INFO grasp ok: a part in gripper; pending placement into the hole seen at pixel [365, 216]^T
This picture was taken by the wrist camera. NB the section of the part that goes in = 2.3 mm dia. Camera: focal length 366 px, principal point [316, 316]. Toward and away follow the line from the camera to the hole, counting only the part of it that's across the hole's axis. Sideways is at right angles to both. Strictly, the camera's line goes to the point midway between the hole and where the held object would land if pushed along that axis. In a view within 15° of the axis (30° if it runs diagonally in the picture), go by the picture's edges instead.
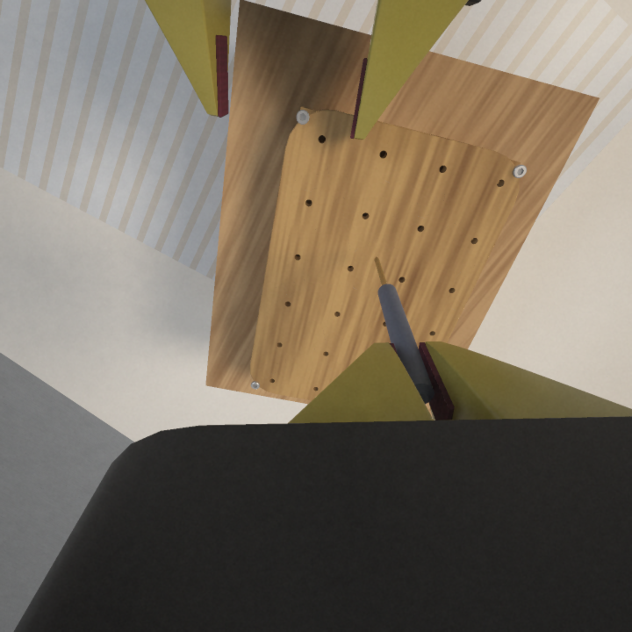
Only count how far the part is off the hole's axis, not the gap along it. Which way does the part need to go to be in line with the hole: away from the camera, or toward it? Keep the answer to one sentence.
It needs to go toward the camera.
